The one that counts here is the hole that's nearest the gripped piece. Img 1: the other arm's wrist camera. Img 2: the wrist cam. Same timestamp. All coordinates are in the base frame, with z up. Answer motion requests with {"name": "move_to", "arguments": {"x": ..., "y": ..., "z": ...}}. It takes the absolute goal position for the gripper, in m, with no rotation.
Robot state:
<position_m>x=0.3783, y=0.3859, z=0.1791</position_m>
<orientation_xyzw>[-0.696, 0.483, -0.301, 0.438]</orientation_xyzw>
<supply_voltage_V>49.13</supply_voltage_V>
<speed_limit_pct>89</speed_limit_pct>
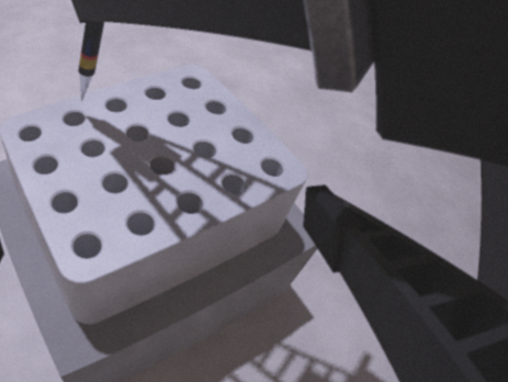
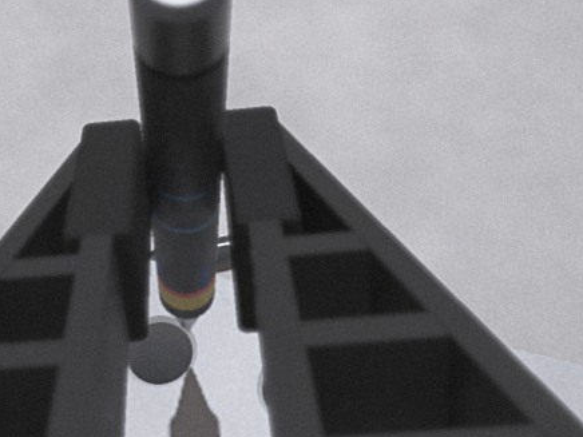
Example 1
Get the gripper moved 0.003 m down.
{"name": "move_to", "arguments": {"x": 0.3783, "y": 0.3859, "z": 0.1761}}

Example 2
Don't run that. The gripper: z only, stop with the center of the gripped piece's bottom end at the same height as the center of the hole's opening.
{"name": "move_to", "arguments": {"x": 0.3783, "y": 0.3859, "z": 0.1711}}
